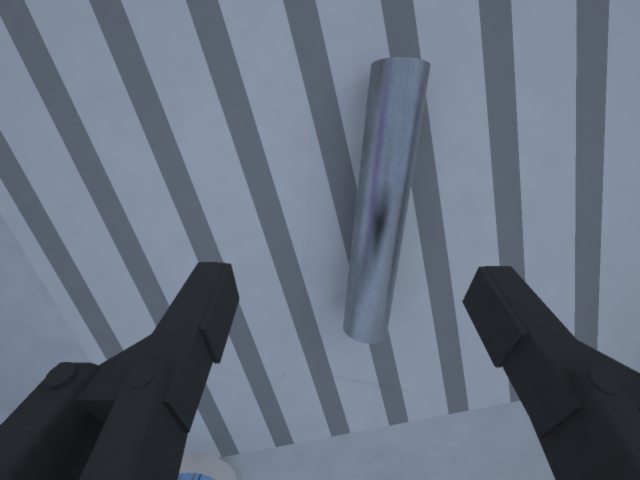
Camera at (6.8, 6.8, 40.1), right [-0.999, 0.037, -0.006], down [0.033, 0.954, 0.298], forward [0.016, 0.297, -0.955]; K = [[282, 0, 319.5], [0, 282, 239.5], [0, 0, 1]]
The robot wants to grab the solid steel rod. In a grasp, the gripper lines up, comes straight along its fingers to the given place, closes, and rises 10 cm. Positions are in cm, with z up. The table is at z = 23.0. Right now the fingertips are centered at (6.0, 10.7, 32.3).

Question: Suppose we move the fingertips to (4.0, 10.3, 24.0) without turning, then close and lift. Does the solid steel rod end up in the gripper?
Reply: Yes.
